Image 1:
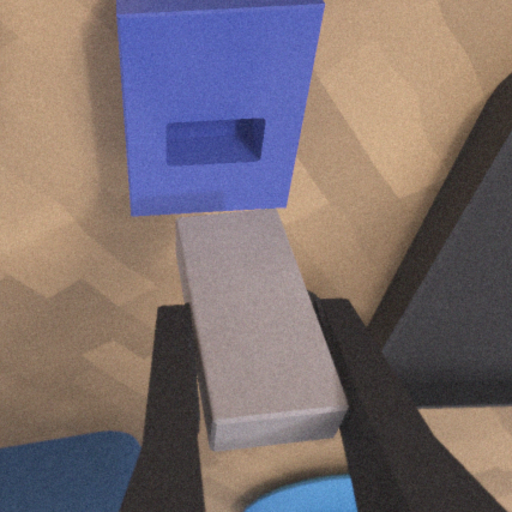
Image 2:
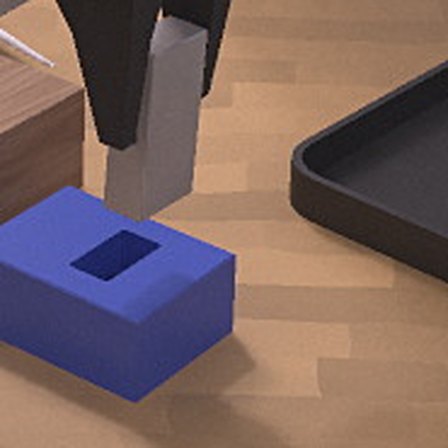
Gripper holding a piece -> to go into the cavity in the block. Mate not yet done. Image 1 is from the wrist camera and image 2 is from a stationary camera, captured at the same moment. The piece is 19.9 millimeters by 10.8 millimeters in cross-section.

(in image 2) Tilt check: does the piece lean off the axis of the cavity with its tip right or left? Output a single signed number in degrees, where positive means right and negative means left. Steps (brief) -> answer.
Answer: Tip at [147, 200]
30 mm back along its center line: [158, 79]
If it were straight, that would be at [151, 80]
The difference has a component of 7.2 px right
At about 4.57 px/mm, that's 7.2 / 4.57 = 1.6 mm
Its back end leans asin(1.6 / 30) = 3° that way, so its tip points left
So: -3
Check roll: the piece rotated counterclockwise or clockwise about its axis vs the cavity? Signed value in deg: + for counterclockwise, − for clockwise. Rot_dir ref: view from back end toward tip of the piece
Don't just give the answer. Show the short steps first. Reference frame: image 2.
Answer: Across its tip, its midline runs from [130, 193] to [165, 208]
Matched to the cavity, that would run from [130, 193] to [164, 208]
So it's rolled about 1° counterclockwise
So: 1
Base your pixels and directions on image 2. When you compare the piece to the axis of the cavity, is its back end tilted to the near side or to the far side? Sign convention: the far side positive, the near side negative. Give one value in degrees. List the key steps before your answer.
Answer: Tip at [147, 200]
30 mm back along its center line: [158, 79]
If it were straight, that would be at [151, 80]
The difference has a component of 1.1 px to the far side
At about 2.08 px/mm, that's 1.1 / 2.08 = 0.5 mm
Its back end leans asin(0.5 / 30) = 1° that way, so its tip points to the near side
So: 1
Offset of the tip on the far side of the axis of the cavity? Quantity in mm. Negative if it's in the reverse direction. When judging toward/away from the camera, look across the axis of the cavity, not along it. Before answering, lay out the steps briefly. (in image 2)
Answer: Image 2: tip at [147, 200], cavity at [115, 255]
Image 1: tip at [224, 229], cavity at [214, 142]
Let g be the gap along the axis, d the offset away from image 2's camera, and s the offset to the right in image 2
s ≈ 6.9 mm
In image 2 it looks 12.1 mm out along the axis: 0.85 g + 0.52 d = 12.1
In image 1 it looks -1.9 mm across the axis (right is positive): 0.91 d + 0.41 s = -1.9
Solving: g = 17.4 mm, d = -5.2 mm
So: -5.2
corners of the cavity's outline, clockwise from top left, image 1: [165, 123], [266, 117], [260, 161], [166, 166]
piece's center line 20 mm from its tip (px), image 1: [246, 313]
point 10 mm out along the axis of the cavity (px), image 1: [221, 173]
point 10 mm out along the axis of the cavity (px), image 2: [116, 216]
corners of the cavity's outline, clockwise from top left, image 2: [67, 264], [123, 228], [163, 245], [107, 282]
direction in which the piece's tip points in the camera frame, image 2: [-0.08, 0.94, 0.34]
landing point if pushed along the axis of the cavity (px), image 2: [145, 267]
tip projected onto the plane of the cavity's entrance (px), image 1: [212, 173]
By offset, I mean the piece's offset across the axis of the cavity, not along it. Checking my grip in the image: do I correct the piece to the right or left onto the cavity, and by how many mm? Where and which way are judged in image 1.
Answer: Right, 1.8 mm
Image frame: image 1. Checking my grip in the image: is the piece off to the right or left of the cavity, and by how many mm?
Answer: Left, 1.8 mm
